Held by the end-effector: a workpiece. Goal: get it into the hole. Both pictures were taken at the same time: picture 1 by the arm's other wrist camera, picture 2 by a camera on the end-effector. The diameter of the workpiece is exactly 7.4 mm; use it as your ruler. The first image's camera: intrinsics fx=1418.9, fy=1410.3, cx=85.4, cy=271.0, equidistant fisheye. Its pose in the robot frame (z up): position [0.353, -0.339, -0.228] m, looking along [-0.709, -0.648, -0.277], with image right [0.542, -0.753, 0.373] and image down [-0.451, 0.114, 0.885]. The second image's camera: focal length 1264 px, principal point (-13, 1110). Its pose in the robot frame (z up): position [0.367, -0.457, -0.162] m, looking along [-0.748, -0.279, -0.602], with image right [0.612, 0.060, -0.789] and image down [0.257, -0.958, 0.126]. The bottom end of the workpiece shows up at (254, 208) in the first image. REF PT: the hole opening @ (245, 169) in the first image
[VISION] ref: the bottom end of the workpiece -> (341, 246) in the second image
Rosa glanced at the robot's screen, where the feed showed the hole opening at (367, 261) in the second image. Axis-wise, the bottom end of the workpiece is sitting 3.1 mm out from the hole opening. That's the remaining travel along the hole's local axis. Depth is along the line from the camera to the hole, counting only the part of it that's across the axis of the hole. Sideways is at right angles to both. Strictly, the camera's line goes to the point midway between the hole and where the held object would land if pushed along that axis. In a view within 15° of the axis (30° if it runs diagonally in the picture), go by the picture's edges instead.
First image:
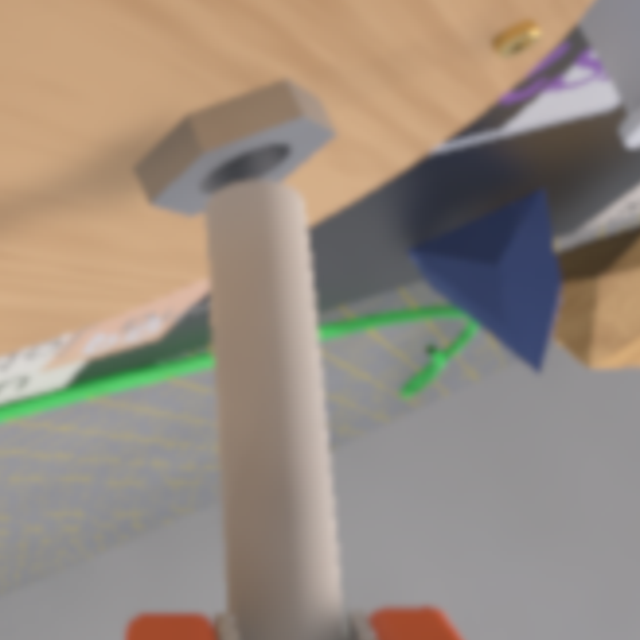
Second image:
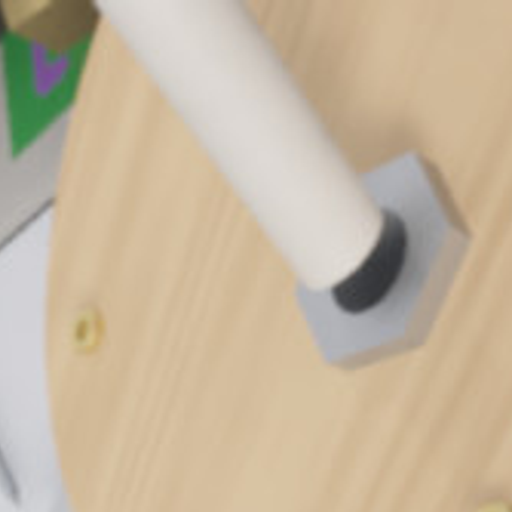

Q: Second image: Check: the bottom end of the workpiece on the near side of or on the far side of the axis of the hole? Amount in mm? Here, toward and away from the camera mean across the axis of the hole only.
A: Far side, 0.6 mm
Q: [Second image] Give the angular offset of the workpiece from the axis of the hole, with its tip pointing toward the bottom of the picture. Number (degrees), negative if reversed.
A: +22
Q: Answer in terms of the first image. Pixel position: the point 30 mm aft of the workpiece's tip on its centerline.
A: (283, 598)
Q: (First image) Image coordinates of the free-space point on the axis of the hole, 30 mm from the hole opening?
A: (414, 539)
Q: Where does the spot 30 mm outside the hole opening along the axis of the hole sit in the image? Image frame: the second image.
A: (105, 142)
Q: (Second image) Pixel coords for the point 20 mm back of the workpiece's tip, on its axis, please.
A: (197, 41)
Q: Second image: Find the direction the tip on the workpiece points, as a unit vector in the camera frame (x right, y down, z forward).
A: [0.70, 0.30, 0.65]
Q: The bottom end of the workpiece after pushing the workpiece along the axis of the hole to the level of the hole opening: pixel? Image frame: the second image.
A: (363, 257)
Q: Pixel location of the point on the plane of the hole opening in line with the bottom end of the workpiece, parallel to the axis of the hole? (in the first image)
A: (237, 172)
